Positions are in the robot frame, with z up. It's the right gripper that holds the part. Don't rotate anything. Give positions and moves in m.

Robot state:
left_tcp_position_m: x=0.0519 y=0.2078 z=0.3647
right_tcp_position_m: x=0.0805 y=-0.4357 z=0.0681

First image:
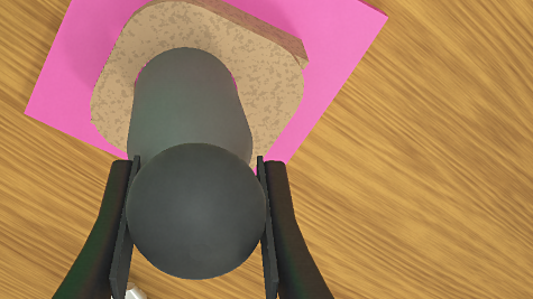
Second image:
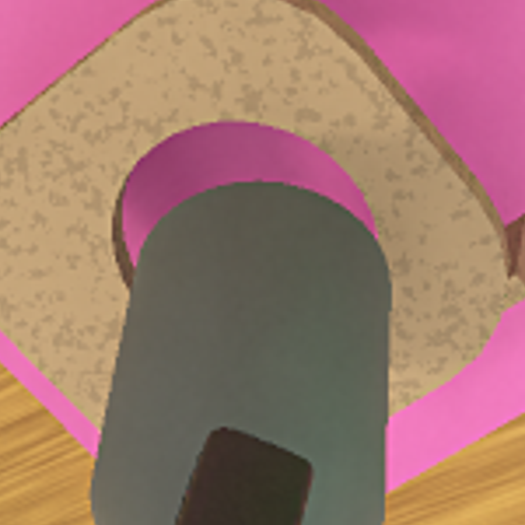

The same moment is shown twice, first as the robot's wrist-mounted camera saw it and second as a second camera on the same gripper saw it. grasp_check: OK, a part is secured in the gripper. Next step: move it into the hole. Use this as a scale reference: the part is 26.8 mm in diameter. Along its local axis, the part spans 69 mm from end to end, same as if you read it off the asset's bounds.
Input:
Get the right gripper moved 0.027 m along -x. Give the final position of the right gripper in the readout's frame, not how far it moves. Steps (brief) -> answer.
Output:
Now at x=0.0805 y=-0.4357 z=0.0681
Move by x=-0.0270 y=0.0000 z=0.0000
x: 0.0805 - 0.0270 = 0.0535
y: -0.4357 + 0.0000 = -0.4357
z: 0.0681 + 0.0000 = 0.0681
So: x=0.0535 y=-0.4357 z=0.0681

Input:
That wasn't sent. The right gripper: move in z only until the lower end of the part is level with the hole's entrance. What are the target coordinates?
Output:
x=0.0805 y=-0.4357 z=0.0629
